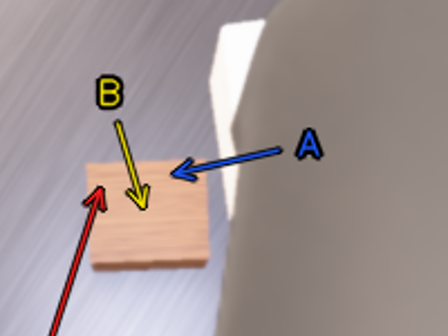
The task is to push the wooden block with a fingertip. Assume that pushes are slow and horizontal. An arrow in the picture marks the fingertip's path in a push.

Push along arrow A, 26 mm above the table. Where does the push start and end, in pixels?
From (279, 150) to (174, 173)

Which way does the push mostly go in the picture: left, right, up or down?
left

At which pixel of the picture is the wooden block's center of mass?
(147, 217)

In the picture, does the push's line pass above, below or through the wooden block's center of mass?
Above it

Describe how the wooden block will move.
It slides, and turns counterclockwise by about 10° (seen from above).
